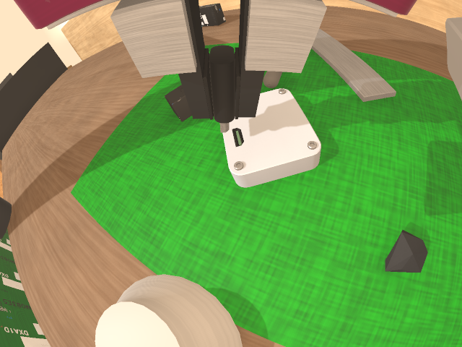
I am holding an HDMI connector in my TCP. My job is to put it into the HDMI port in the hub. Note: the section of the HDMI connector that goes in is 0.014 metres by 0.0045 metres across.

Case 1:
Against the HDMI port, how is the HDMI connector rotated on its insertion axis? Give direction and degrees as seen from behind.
Clockwise 8°
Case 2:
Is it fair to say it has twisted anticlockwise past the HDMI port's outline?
No
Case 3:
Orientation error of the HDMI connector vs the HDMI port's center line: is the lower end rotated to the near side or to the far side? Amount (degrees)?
far side, 4°
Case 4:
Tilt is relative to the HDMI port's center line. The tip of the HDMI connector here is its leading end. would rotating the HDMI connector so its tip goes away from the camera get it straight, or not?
no
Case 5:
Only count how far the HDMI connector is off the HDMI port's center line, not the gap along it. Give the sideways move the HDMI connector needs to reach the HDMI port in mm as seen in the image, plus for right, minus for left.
+4 mm
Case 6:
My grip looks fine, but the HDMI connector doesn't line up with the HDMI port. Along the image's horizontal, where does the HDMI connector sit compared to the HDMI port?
To the left of it.
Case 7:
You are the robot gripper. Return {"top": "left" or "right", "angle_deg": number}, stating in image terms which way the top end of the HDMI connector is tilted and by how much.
{"top": "right", "angle_deg": 14}
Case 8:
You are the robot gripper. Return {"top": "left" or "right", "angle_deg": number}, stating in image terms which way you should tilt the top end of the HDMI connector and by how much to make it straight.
{"top": "left", "angle_deg": 14}
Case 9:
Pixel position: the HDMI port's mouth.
(238, 136)
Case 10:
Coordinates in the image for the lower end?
(224, 123)
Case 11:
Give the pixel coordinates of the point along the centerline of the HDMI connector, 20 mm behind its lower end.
(223, 93)
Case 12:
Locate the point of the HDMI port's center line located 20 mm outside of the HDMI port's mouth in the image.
(228, 110)
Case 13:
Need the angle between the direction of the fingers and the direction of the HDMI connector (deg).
18°
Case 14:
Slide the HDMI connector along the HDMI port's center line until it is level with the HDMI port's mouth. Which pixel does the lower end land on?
(230, 138)
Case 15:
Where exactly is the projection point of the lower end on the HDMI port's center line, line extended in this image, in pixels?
(232, 121)
